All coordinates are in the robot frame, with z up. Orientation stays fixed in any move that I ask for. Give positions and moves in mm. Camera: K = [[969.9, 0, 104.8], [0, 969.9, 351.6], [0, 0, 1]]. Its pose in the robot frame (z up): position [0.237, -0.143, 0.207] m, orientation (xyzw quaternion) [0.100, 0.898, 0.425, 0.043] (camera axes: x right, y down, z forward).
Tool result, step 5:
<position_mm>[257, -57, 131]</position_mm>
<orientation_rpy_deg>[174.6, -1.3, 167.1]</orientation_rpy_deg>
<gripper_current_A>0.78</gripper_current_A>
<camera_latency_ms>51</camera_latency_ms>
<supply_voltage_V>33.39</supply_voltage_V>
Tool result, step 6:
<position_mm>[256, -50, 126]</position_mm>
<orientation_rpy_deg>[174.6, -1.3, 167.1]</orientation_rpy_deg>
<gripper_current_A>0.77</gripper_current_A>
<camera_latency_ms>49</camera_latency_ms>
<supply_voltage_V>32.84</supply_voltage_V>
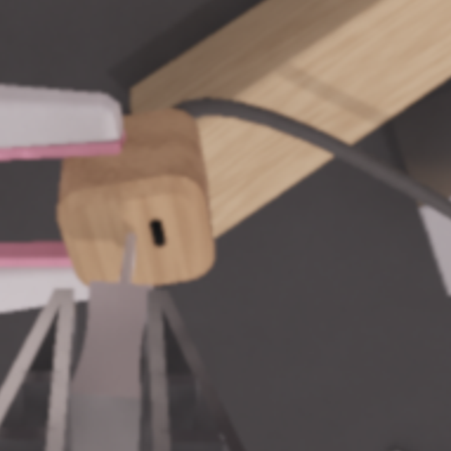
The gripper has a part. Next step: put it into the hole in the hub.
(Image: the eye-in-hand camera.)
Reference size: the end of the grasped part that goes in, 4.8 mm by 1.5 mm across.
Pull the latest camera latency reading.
49 ms

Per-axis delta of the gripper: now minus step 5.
[-1, 7, -5]

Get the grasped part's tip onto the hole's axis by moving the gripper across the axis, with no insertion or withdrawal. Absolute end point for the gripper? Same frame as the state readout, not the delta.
[252, -51, 126]

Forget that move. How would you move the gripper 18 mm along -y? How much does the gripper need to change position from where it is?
[0, -18, 0]
